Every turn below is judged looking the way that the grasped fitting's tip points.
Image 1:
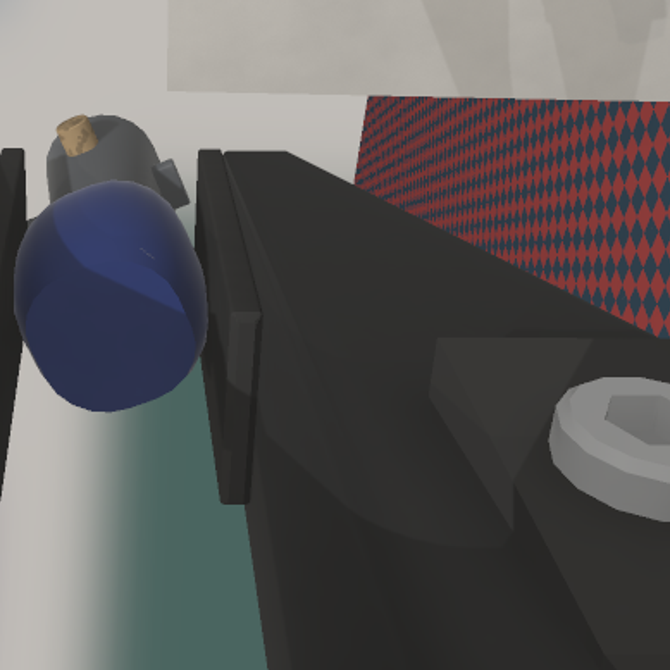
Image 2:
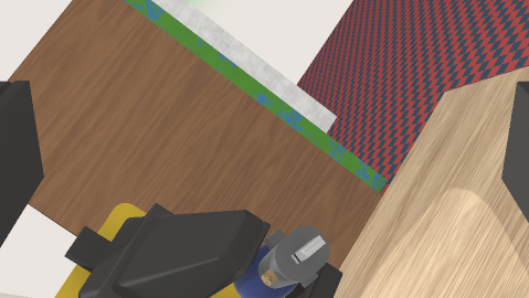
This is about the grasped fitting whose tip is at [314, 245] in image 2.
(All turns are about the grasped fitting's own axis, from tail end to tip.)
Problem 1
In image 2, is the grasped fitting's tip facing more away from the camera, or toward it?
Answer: Toward
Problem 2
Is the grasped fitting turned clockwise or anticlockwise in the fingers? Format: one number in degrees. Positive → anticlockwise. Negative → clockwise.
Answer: +23.0
